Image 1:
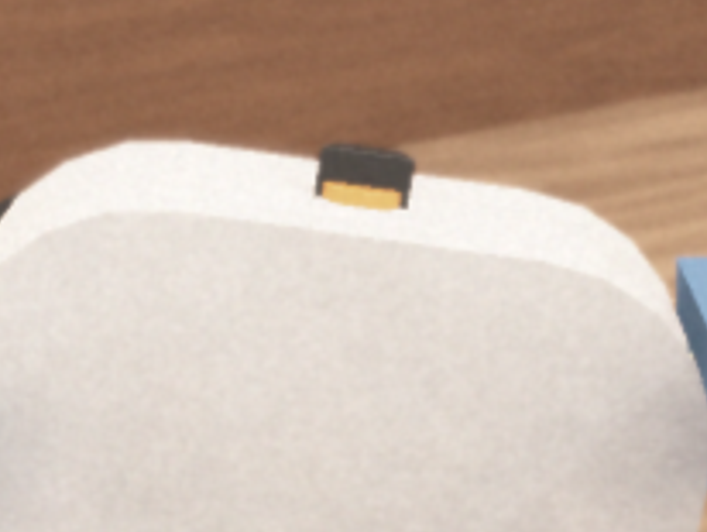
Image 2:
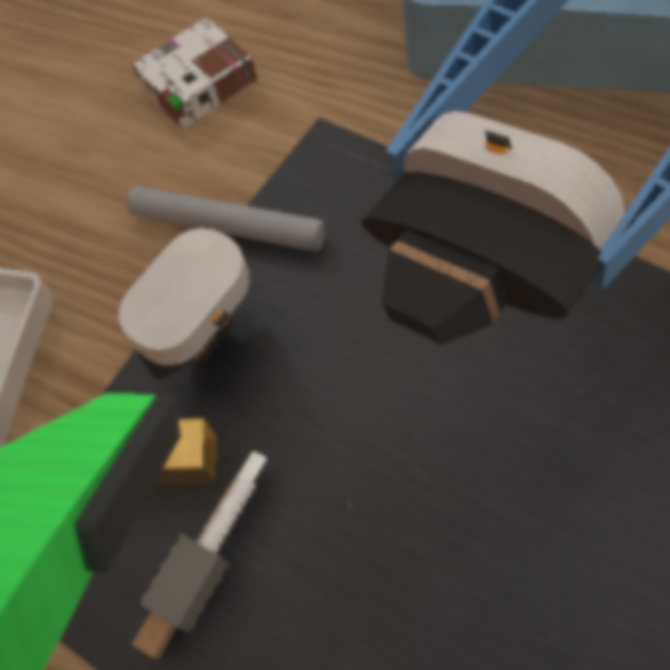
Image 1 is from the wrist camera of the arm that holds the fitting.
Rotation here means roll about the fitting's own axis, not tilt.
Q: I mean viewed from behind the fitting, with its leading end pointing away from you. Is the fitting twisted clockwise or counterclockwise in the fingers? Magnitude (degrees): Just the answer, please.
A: clockwise, 11.0°
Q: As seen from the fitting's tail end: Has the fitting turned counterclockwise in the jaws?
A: no
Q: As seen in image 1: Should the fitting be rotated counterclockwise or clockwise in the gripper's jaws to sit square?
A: counterclockwise
